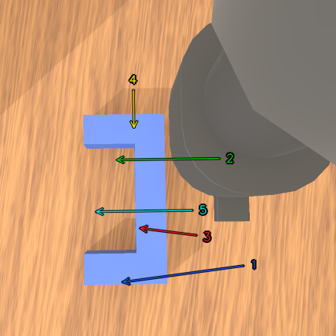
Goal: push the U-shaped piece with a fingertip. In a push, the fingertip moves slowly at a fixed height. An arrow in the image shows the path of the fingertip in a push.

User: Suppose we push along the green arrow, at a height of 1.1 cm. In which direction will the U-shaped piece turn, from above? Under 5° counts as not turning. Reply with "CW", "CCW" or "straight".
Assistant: CCW
